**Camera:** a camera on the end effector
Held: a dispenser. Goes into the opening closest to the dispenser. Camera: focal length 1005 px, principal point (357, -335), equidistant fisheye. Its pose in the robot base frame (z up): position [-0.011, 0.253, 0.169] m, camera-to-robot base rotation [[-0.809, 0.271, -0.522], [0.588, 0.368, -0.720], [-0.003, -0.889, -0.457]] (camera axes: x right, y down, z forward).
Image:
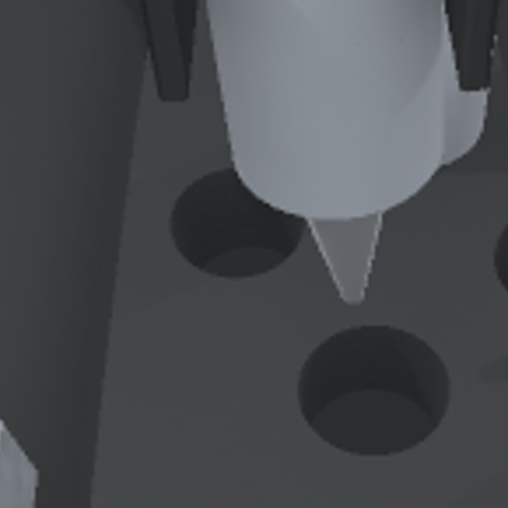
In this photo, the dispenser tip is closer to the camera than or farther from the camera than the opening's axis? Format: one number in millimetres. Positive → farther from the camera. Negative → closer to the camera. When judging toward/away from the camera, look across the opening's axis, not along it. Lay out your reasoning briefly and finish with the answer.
Tip at (352, 296), opening at (373, 389)
Gap along the axis ≈ 21.0 mm
Pushed straight in, it lands at (354, 366)
Its miss has a component of 22.8 px farther from the camera
Scale that way ≈ 6.86 px/mm
Offset = 22.8 / 6.86 = 3.3 mm
Answer: 3.3

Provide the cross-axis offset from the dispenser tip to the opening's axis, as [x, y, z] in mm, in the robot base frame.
[0.0, 4.1, 0.0]

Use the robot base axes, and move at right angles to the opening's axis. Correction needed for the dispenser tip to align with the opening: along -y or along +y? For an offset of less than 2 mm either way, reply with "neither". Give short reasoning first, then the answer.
Move right ≈ 2.5 mm, along [-0.80, 0.59, 0.00]
Move farther from the camera ≈ -3.3 mm, along [-0.59, -0.80, 0.00]
y: 2.5 × 0.59 + -3.3 × -0.8 = 4.1 mm
Answer: +y

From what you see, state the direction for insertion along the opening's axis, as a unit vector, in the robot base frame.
[0.00, 0.00, -1.00]

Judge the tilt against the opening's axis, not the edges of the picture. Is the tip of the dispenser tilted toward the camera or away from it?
toward

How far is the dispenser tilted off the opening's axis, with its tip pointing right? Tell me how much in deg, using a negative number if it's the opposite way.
3
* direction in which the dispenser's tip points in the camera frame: [0.05, 0.95, 0.30]
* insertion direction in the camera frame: [0.00, 0.89, 0.46]
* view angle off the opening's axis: 22°
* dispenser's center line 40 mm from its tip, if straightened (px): (349, 77)
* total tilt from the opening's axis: 10°
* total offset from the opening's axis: 4.1 mm
